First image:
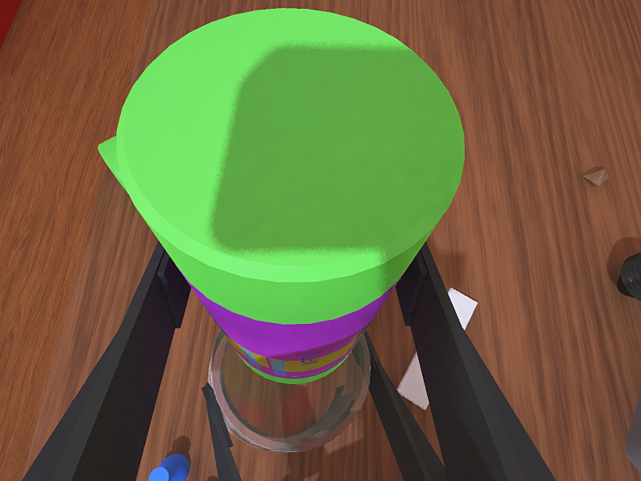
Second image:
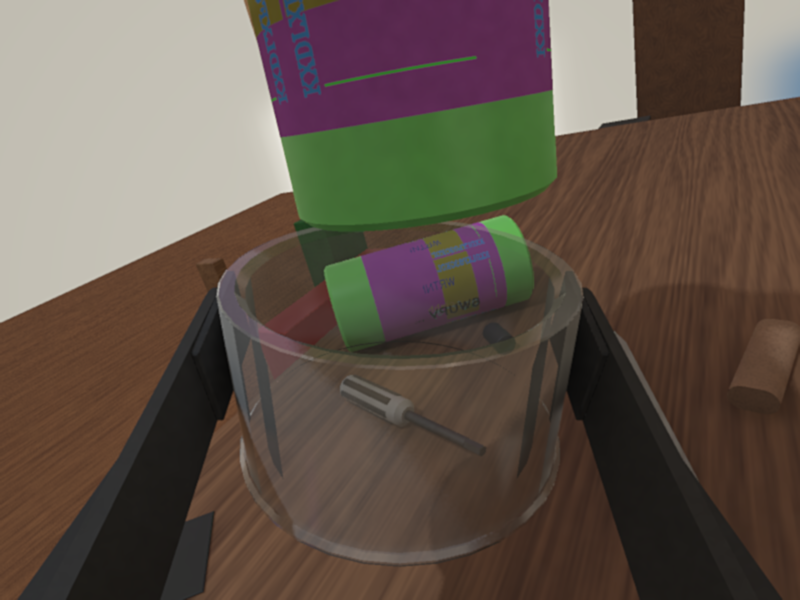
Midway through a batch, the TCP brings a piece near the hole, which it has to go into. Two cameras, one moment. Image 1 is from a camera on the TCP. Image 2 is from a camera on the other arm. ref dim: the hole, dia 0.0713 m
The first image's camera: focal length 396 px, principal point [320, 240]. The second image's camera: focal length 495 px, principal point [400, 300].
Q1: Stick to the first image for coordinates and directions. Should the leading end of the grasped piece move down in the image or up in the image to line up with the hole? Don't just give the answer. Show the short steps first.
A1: Leading end at [294, 315], hole at [294, 360]
Gap along the axis ≈ 12.0 mm
Pushed straight in, it lands at [290, 321]
Its miss has a component of 39.0 px up in the image
Scale that way ≈ 1.94 px/mm
Offset = 39.0 / 1.94 = 20.1 mm
=> down
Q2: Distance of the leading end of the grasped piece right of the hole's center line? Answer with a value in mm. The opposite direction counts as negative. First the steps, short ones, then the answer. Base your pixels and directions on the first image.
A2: Leading end at [294, 315], hole at [294, 360]
Gap along the axis ≈ 12.0 mm
Pushed straight in, it lands at [290, 321]
Its miss has a component of 5.1 px left
Scale that way ≈ 1.9 px/mm
Offset = 5.1 / 1.9 = 2.7 mm
=> -2.7
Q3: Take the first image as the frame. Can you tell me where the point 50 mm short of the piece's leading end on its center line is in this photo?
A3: [295, 280]
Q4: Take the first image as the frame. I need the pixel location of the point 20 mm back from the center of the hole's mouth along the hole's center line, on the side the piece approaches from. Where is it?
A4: [302, 353]
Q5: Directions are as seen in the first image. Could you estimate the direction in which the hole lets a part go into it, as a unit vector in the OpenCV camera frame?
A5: [-0.24, 0.42, 0.87]
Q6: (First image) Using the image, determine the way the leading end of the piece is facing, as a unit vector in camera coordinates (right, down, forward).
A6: [-0.06, 0.44, 0.90]
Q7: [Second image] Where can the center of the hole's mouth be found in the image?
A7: [399, 269]
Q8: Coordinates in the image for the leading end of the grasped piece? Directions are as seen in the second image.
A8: [425, 198]
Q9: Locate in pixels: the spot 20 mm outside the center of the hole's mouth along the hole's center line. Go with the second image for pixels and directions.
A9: [399, 184]
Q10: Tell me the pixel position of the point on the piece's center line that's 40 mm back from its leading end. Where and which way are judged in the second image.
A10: [401, 27]
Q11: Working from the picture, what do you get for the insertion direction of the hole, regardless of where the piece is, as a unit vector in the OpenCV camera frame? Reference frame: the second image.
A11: [0.00, 0.90, 0.44]
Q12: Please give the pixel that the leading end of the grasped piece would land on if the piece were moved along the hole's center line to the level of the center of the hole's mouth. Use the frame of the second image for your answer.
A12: [424, 242]
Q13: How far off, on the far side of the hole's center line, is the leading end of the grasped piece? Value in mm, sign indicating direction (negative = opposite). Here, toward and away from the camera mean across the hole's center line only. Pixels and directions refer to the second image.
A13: 19.2
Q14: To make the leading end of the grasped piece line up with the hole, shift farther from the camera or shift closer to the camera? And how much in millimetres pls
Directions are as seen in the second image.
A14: closer, 19.2 mm
